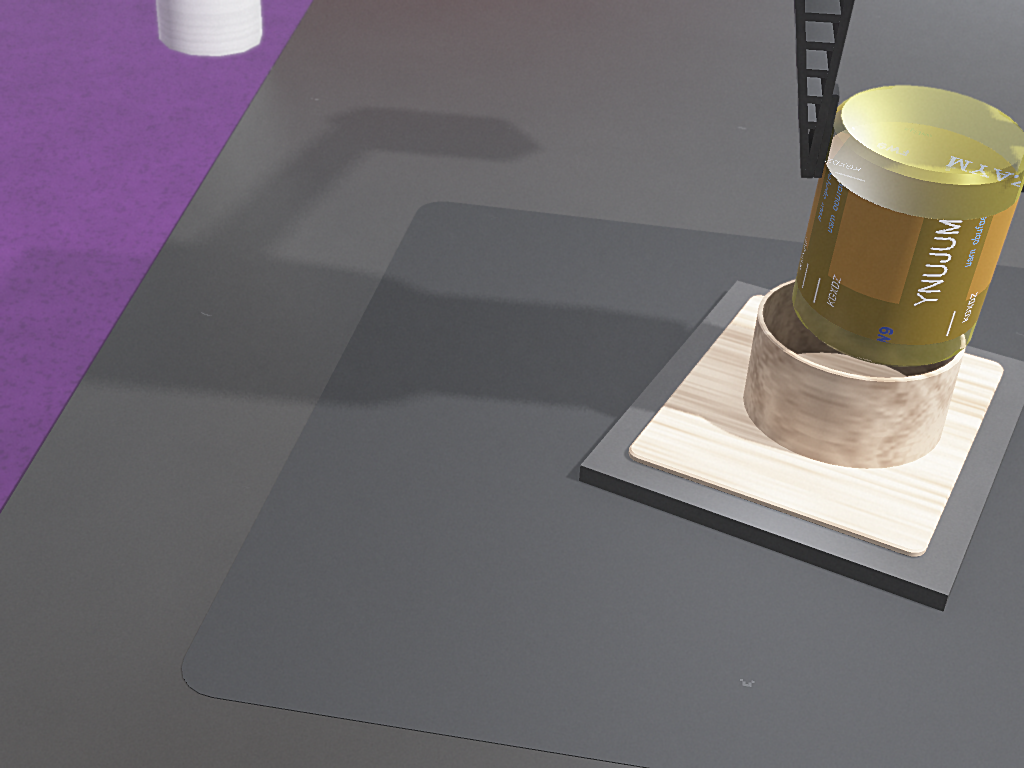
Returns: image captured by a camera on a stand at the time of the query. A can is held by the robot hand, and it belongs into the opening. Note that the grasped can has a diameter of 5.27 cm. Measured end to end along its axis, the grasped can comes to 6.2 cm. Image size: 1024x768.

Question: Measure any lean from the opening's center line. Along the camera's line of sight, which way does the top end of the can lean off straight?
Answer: Toward the camera

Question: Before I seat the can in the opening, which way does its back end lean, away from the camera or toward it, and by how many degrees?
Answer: Toward the camera, by 5 degrees.

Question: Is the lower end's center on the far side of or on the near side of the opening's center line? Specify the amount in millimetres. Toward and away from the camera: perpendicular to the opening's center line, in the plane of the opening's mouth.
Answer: 2.8 mm to the far side

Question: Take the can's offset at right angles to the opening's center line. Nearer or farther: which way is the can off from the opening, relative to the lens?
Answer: Farther

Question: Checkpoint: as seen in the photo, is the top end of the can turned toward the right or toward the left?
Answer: right

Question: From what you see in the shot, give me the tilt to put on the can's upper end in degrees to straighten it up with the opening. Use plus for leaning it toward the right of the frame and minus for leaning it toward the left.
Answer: -2°

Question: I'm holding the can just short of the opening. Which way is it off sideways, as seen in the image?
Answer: Right.

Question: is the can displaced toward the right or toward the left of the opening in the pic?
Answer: toward the right

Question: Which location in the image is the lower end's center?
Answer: (880, 315)

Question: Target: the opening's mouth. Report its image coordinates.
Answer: (860, 324)

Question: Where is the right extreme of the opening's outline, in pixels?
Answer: (960, 344)

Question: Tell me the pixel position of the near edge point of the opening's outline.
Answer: (849, 373)

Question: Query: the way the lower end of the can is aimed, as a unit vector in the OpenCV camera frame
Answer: [-0.06, 0.78, 0.63]

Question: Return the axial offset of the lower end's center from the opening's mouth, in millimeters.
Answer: 2.5

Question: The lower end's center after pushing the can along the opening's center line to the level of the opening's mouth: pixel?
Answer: (878, 323)

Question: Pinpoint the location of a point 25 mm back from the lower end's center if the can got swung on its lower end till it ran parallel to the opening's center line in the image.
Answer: (897, 240)
